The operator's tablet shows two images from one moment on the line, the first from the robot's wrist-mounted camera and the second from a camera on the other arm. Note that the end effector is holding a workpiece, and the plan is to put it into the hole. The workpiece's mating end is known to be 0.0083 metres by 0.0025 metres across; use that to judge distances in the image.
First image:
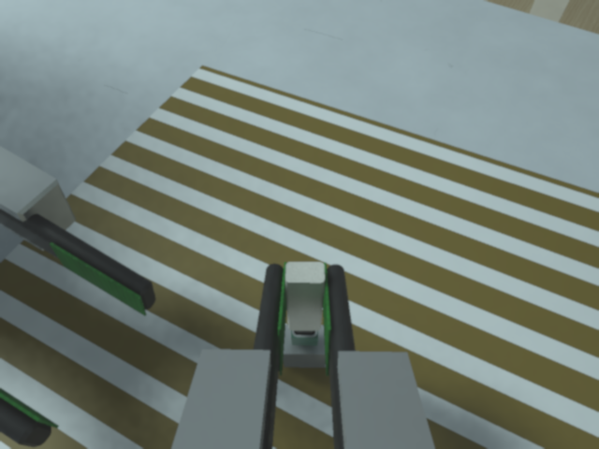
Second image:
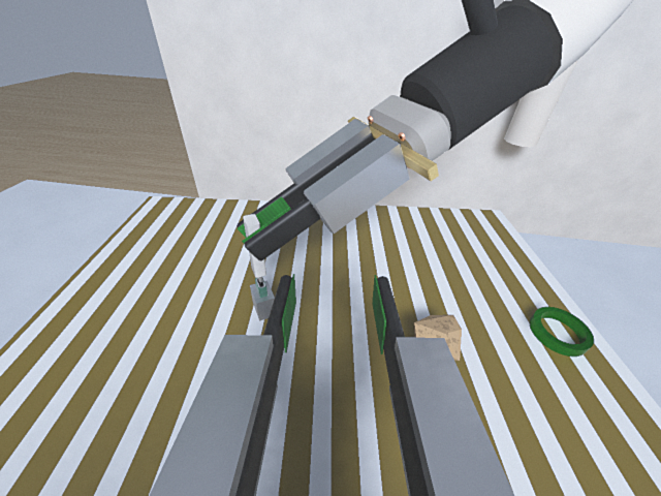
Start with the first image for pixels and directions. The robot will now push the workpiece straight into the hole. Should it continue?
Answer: Yes. It's lined up and straight, so slide it straight in.
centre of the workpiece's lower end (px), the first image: (304, 328)
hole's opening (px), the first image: (304, 331)
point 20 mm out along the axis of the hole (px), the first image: (304, 312)
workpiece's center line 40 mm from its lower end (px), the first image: (304, 284)
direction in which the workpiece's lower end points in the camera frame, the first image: [0.01, 0.56, 0.83]
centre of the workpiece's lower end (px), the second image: (260, 278)
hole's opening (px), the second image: (260, 282)
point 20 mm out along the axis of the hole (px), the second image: (257, 261)
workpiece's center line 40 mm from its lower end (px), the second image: (253, 231)
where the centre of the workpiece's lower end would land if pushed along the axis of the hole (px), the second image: (260, 282)
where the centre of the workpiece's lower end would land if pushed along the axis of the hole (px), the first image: (304, 331)
